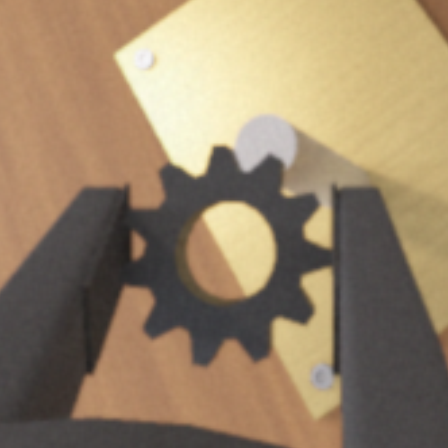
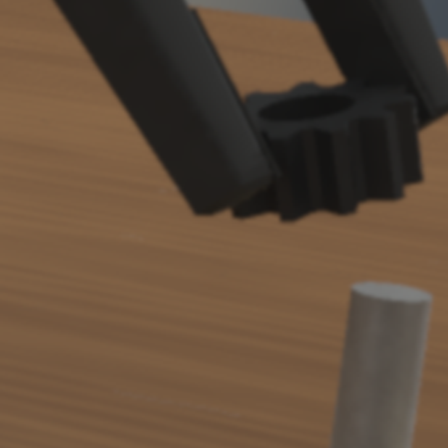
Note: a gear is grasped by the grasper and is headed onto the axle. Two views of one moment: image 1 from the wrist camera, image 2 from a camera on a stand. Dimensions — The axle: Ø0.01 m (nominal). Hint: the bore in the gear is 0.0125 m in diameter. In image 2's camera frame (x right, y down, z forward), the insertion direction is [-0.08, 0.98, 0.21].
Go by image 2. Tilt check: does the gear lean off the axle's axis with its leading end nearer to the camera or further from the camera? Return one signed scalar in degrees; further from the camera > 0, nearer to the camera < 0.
+8
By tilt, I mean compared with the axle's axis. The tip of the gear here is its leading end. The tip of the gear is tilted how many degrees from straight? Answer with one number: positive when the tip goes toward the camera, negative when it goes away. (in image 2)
-8°
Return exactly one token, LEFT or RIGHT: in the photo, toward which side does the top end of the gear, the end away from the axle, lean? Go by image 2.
LEFT
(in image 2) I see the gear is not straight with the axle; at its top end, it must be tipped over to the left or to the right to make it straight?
It must be tipped to the right.
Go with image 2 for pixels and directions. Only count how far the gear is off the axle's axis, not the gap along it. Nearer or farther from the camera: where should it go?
nearer
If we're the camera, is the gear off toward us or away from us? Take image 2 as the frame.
away from us
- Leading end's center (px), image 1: (232, 250)
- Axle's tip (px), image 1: (264, 146)
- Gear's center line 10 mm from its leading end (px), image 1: (225, 252)
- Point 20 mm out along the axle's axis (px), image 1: (218, 122)
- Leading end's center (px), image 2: (317, 189)
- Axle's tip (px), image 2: (391, 291)
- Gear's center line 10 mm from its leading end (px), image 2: (307, 116)
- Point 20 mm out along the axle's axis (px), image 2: (413, 137)
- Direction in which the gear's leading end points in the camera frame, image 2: [0.19, 0.95, 0.26]
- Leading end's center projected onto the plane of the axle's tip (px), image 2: (307, 263)
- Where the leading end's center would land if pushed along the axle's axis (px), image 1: (255, 254)
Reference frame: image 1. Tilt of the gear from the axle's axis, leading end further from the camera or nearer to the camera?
Further
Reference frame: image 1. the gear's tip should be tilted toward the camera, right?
yes
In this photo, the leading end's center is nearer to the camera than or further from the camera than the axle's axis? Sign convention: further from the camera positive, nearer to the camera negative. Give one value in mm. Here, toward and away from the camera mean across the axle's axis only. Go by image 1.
-4.2
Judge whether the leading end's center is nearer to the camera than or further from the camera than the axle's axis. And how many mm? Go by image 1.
Nearer, 4.2 mm
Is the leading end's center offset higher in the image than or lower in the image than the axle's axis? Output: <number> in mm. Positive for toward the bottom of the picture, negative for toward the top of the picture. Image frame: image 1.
+15.1
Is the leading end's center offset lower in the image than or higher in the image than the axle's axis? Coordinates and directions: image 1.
Lower
